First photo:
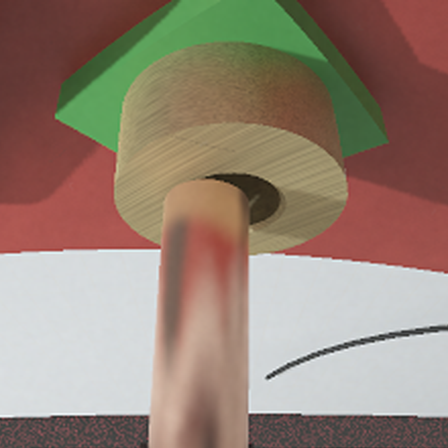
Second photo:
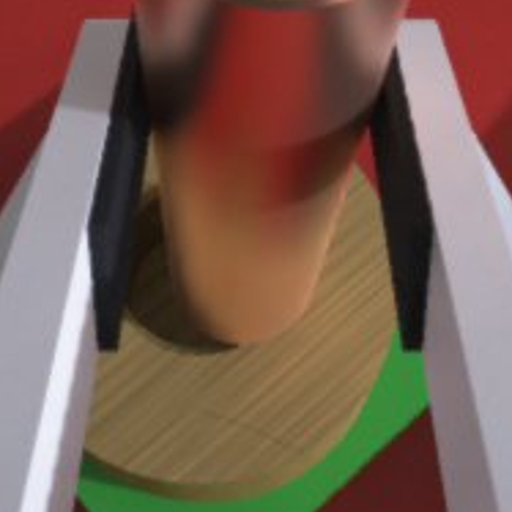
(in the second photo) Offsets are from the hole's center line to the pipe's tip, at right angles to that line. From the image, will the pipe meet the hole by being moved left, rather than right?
Yes
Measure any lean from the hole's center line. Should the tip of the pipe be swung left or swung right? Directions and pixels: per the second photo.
It should be swung right.
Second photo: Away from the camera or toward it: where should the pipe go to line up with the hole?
Away from it
